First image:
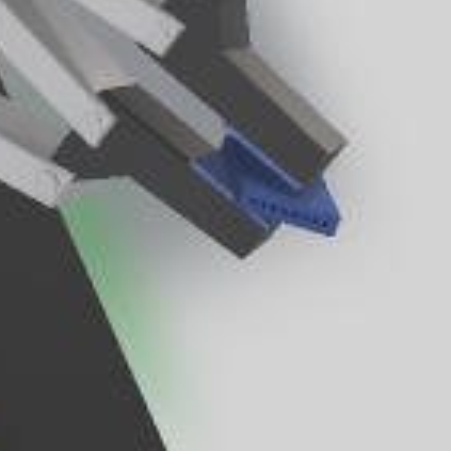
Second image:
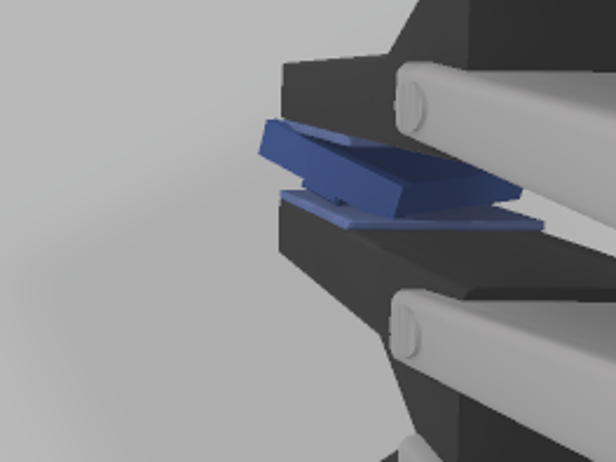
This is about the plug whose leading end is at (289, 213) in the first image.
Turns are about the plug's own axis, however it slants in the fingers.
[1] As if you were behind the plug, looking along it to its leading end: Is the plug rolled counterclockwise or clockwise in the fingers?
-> Clockwise
